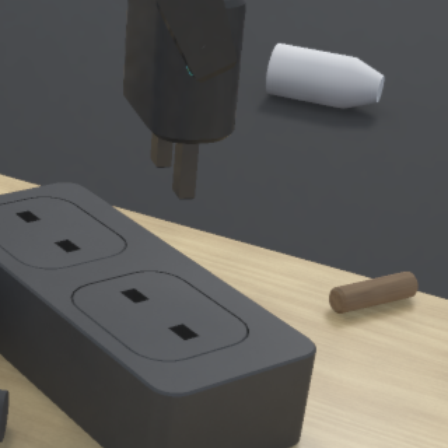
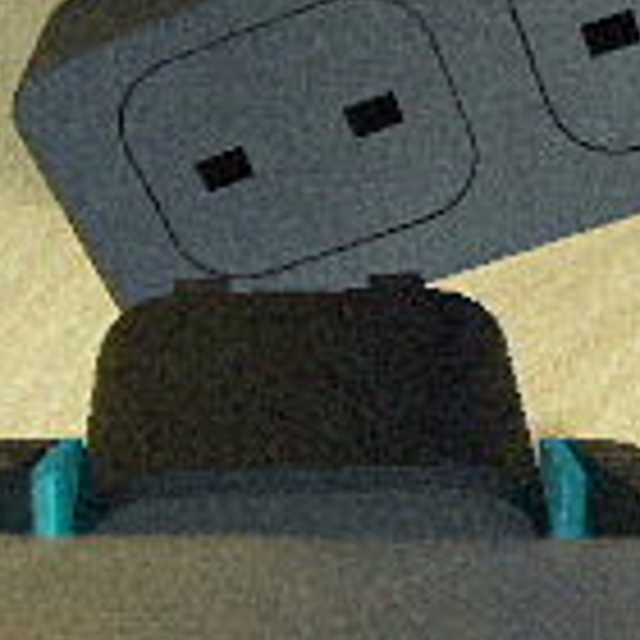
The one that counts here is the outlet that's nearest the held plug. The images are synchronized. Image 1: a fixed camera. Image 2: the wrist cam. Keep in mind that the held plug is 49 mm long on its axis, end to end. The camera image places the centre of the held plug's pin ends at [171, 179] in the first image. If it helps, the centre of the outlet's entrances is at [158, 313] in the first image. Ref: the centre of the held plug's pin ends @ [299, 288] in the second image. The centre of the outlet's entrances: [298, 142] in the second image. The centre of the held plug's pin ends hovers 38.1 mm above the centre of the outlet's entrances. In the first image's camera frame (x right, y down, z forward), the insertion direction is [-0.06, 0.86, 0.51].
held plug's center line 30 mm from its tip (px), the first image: [180, 61]
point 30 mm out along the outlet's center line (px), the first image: [170, 210]
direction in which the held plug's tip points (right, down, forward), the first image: [-0.03, 0.88, 0.47]
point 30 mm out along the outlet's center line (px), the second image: [292, 253]
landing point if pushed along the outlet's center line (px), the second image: [305, 141]
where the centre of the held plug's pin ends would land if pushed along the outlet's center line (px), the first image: [157, 311]

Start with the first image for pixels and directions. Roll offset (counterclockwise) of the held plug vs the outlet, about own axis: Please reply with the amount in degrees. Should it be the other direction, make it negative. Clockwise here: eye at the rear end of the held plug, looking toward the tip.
-22

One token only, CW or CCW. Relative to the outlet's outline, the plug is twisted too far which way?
CW

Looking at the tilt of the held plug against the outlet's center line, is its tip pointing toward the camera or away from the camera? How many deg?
toward, 2°
